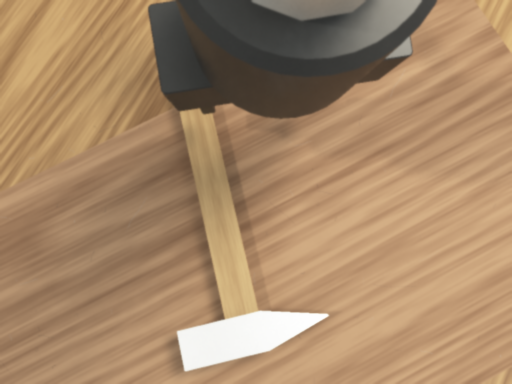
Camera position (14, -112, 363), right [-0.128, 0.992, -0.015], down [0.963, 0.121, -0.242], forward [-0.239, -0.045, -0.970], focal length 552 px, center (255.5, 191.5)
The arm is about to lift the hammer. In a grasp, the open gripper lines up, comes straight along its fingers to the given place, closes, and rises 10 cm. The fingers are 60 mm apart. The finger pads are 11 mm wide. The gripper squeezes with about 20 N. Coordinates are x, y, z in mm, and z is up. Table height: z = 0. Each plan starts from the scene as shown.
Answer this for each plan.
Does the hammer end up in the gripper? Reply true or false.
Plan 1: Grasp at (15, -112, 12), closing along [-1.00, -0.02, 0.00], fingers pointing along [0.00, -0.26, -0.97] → true
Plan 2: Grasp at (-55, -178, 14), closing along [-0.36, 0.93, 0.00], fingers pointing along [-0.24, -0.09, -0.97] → false
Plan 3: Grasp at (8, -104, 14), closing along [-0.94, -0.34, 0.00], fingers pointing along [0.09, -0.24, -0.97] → true
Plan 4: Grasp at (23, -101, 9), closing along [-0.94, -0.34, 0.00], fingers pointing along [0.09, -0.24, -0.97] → true
